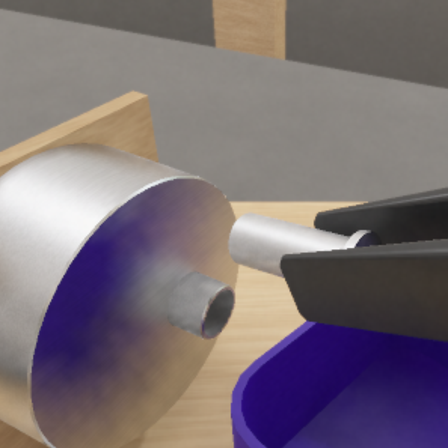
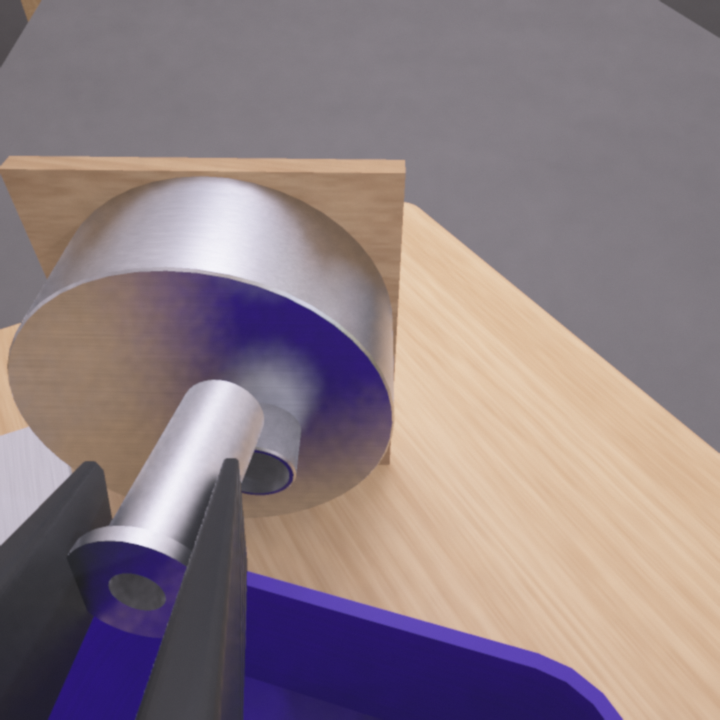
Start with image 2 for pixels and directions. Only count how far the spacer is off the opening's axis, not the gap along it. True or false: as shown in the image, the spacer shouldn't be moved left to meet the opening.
True
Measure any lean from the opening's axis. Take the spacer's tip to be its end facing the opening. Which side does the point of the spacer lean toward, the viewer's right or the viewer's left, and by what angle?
The viewer's right, 8°
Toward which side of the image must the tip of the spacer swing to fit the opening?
Left
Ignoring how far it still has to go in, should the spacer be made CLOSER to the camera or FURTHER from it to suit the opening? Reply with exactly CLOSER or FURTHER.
FURTHER
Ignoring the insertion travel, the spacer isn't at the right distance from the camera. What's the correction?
Move it farther from the camera.
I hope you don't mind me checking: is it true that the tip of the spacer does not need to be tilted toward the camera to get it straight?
No
